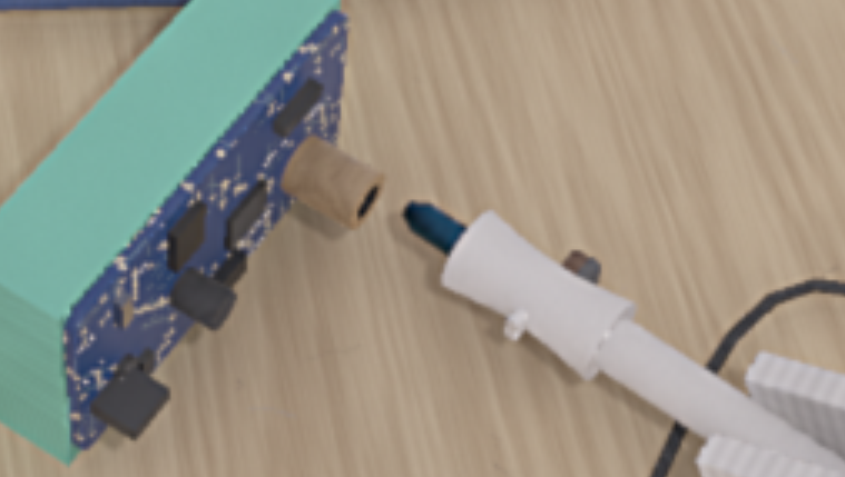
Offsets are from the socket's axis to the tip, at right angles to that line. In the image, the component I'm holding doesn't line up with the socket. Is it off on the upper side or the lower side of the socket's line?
upper
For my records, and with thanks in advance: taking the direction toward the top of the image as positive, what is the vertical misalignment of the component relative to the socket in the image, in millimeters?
+2.3 mm
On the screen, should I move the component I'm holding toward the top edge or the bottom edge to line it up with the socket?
bottom
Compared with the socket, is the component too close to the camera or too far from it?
Too far
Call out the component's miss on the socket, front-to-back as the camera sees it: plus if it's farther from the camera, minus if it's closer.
+5.8 mm
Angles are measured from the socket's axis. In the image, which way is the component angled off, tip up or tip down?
Tip up
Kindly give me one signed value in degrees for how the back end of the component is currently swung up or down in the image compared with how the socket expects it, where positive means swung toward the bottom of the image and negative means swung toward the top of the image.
+3°
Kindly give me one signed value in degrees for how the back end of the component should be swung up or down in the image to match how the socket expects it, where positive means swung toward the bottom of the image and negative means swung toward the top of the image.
-3°
